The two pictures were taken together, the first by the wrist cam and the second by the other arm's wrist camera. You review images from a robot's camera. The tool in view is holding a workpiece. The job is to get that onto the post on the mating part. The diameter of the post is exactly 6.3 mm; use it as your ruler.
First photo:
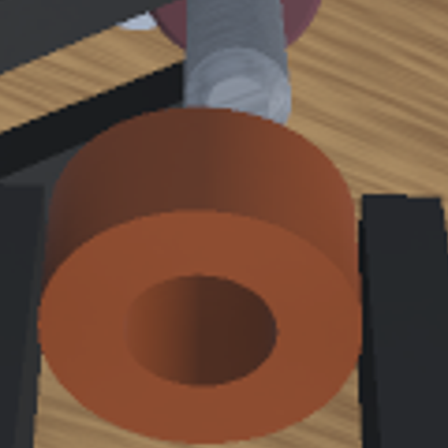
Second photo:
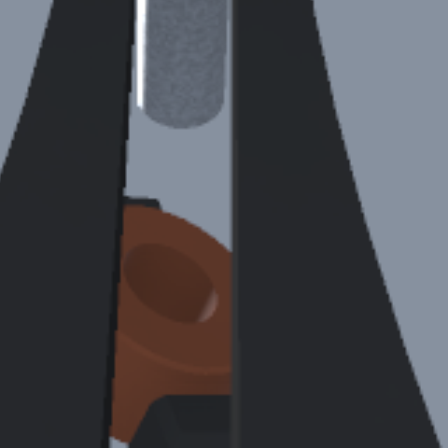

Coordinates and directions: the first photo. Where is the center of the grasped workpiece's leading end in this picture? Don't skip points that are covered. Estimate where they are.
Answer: [202, 220]

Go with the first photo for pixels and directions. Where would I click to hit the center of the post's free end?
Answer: [238, 107]

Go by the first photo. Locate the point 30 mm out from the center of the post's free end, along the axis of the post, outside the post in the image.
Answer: [247, 330]

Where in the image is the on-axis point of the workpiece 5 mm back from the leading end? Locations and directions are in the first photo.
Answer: [200, 293]

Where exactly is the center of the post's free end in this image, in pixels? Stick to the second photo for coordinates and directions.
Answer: [180, 110]

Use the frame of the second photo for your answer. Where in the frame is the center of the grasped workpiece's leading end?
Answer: [170, 282]

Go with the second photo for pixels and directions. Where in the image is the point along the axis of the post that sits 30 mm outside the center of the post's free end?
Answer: [171, 405]

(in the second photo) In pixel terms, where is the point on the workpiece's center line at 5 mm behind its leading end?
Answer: [144, 335]

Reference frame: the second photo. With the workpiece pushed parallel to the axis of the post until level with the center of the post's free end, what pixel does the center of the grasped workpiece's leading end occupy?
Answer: [174, 134]

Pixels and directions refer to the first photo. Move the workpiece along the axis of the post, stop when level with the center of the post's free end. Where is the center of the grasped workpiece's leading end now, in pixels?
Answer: [202, 126]

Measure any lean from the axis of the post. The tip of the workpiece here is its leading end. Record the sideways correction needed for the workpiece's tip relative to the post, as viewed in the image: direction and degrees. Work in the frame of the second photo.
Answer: Left, 21°

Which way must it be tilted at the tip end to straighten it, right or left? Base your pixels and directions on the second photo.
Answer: left

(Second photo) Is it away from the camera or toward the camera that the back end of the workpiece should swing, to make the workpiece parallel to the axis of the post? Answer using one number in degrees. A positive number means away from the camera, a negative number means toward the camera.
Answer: 9

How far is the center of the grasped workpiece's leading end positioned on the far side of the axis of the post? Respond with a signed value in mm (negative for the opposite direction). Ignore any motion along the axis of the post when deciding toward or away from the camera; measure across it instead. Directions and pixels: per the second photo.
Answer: -2.3

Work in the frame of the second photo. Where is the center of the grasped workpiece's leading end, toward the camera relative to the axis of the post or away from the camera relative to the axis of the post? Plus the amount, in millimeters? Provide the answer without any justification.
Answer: toward, 2.3 mm

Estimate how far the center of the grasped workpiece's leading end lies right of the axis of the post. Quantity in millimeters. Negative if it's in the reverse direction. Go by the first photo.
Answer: -2.1

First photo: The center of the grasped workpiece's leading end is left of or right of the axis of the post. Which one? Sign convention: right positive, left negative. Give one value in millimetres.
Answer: -2.1
